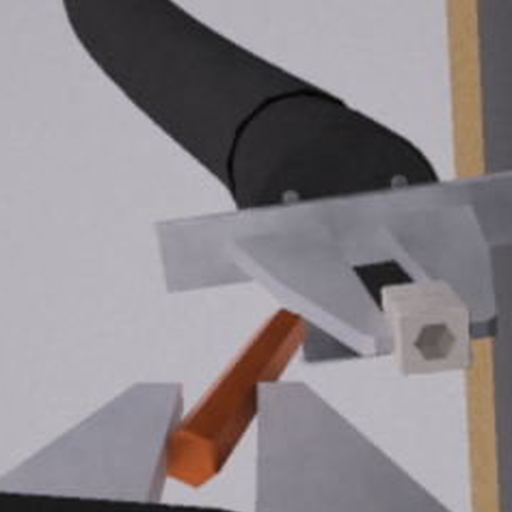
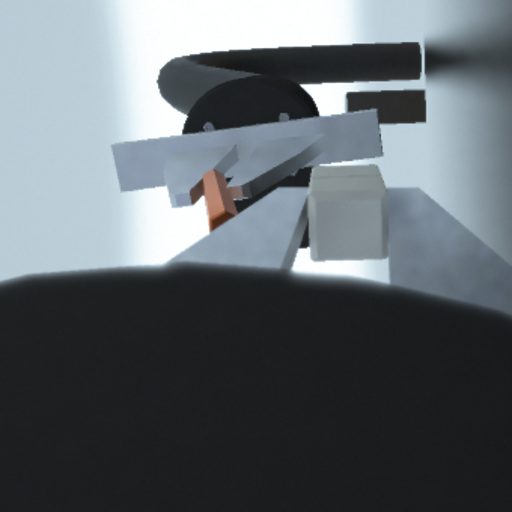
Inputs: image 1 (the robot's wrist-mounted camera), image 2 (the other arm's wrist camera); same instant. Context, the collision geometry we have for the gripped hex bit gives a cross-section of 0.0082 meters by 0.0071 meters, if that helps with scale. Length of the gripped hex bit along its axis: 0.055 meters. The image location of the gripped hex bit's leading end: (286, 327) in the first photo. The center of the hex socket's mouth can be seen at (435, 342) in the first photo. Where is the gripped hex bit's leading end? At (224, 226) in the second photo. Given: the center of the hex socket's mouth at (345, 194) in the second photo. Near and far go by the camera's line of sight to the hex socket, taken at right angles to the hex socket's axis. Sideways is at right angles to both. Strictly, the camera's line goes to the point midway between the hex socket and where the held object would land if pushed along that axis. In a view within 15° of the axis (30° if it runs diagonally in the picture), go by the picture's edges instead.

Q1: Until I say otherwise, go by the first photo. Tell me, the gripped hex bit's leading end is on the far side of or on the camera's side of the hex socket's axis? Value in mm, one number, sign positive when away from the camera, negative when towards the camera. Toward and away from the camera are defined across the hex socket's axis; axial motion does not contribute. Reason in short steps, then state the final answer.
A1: Leading end at (286, 327), hex socket at (435, 342)
Gap along the axis ≈ 13.6 mm
Pushed straight in, it lands at (284, 307)
Its miss has a component of 87.0 px towards the camera
Scale that way ≈ 4.69 px/mm
Offset = 87.0 / 4.69 = 18.6 mm
Final answer: -18.6
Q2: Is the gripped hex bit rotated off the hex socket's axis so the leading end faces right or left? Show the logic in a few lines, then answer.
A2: Leading end at (286, 327)
50 mm back along its center line: (201, 443)
If it were straight, that would be at (297, 442)
The difference has a component of 89.2 px left
At about 7.7 px/mm, that's 89.2 / 7.7 = 11.6 mm
Its rear end leans asin(11.6 / 50) = 13° that way, so its leading end points right
Final answer: Right
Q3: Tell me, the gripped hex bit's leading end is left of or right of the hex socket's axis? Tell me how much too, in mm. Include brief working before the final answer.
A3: Leading end at (286, 327), hex socket at (435, 342)
Gap along the axis ≈ 13.6 mm
Pushed straight in, it lands at (284, 307)
Its miss has a component of 127.7 px left
Scale that way ≈ 4.97 px/mm
Offset = 127.7 / 4.97 = 25.7 mm
Final answer: Left, 25.7 mm
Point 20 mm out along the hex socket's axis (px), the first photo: (457, 376)
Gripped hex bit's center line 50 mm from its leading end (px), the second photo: (214, 183)
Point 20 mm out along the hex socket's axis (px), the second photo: (343, 174)
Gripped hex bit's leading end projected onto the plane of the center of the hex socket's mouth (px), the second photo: (213, 245)
